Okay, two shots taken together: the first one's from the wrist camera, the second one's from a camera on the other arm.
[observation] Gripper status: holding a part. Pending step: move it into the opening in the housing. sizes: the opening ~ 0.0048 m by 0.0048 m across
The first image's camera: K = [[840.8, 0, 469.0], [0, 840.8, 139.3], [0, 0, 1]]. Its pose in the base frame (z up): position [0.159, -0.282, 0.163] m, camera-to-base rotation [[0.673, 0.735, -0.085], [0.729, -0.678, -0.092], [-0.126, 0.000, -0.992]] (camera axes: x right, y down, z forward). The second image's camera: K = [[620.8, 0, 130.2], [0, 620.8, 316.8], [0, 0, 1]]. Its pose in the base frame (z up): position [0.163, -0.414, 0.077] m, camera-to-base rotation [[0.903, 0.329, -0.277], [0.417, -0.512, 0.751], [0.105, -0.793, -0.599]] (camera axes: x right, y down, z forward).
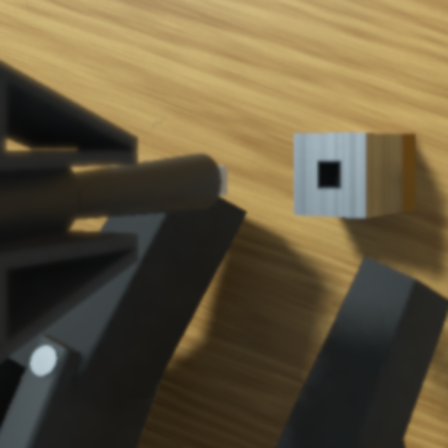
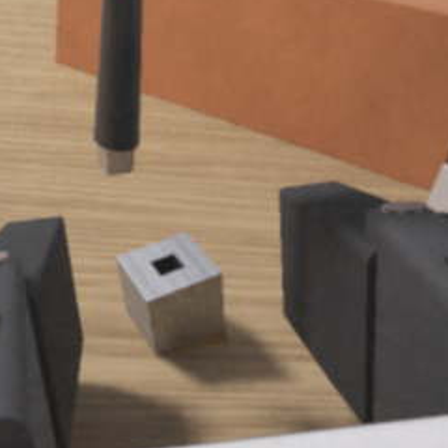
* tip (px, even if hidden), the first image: [215, 179]
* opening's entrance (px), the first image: [329, 174]
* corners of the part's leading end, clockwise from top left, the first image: [204, 167], [227, 167], [227, 192], [204, 191]
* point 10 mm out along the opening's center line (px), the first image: [297, 177]
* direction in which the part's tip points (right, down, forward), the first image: [0.18, -0.01, 0.98]
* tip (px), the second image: [115, 169]
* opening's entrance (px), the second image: [167, 264]
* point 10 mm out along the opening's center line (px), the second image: [161, 220]
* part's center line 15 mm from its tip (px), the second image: [119, 74]
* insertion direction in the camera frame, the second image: [0.14, 0.73, 0.67]
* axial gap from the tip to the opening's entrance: 2.25 cm
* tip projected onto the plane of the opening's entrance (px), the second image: [133, 277]
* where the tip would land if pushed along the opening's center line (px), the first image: [296, 174]
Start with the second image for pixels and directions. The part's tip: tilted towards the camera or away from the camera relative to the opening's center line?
towards
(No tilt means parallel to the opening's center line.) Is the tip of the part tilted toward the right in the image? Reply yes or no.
no
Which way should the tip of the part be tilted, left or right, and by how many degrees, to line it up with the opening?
Right, 11 degrees
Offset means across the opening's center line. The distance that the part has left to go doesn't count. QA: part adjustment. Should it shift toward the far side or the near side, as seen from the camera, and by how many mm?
Far side, 2.2 mm
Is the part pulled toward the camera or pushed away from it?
pulled
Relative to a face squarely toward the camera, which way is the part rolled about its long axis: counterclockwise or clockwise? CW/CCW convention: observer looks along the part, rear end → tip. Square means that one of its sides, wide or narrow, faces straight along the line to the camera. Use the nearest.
counterclockwise
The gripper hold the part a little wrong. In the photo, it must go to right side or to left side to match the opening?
Right side
